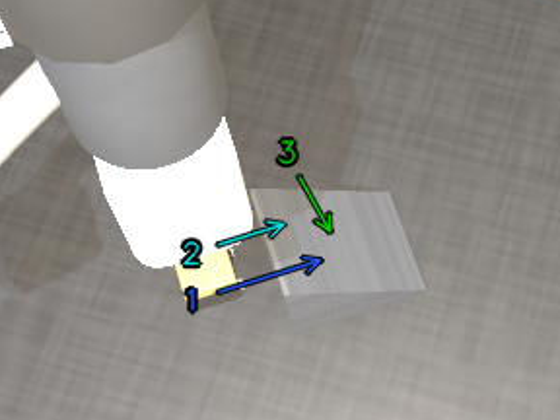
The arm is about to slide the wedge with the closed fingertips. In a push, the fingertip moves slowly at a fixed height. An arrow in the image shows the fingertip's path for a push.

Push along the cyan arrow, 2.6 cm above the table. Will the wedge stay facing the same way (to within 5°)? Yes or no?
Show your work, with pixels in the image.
The push goes from (218, 244) to (283, 224).
In the image, it goes mostly right.
The center of mass is at (321, 255). Projected to the push's height, it's at (319, 245).
The push's line passes above the center of mass.
Pushing right, above the center of mass, turns it clockwise.
Answer: No
